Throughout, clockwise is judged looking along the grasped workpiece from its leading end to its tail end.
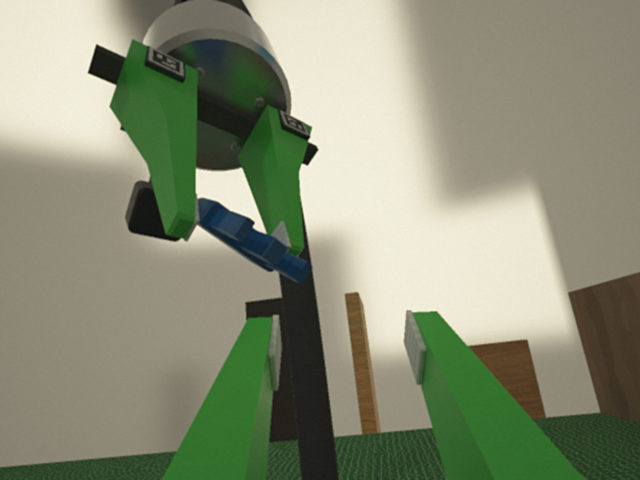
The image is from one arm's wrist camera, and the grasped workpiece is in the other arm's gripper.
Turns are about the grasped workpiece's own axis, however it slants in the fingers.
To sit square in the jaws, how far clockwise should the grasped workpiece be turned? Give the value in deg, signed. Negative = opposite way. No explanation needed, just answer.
-19
